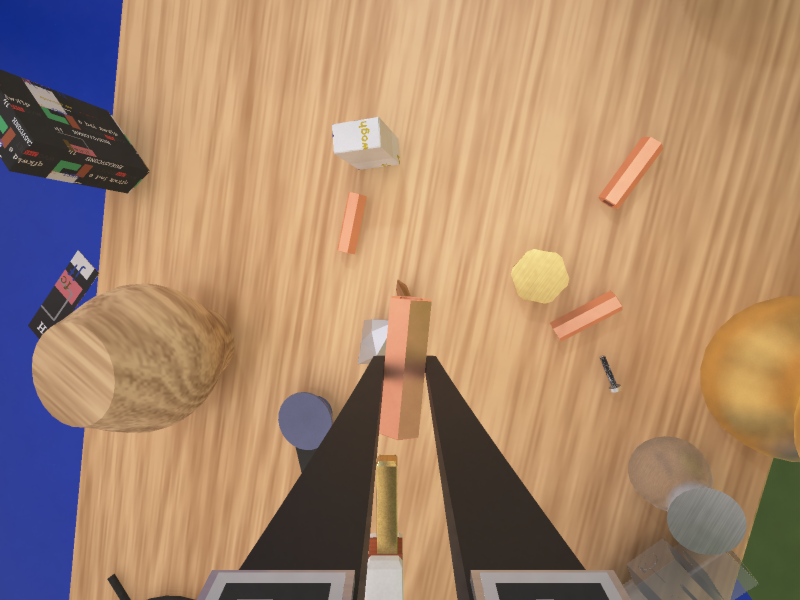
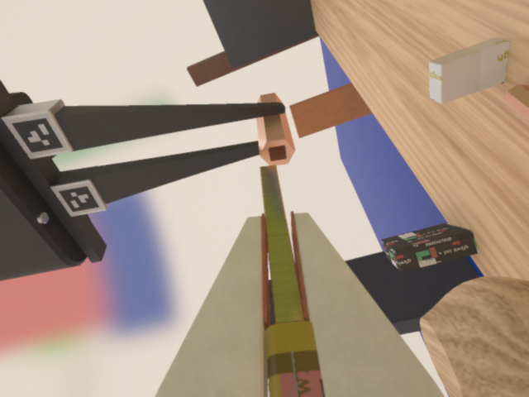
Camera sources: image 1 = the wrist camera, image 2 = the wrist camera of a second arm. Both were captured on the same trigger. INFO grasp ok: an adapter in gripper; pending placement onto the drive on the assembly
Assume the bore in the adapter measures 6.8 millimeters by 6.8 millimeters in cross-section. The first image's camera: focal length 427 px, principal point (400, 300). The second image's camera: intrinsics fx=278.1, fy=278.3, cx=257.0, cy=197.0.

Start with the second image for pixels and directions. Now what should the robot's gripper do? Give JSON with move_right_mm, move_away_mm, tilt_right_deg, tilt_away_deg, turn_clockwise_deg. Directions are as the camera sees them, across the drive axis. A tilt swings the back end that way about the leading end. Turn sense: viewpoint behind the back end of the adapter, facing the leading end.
{"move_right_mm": -4.8, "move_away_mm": 3.2, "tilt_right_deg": -1, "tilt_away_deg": 5, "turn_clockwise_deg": -3}
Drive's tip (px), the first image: (387, 457)
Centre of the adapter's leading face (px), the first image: (399, 431)
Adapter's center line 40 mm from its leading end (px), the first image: (410, 305)
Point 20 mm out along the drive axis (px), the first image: (387, 394)
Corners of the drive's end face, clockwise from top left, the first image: (379, 454), (395, 454), (395, 461), (378, 461)
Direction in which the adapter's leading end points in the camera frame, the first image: [-0.09, 0.99, 0.09]
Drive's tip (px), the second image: (268, 171)
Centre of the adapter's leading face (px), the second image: (277, 153)
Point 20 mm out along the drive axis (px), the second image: (264, 146)
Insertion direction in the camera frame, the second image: [0.05, 0.62, -0.78]
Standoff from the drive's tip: 6 mm
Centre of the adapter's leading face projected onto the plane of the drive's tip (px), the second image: (279, 161)
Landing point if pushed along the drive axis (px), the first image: (399, 451)
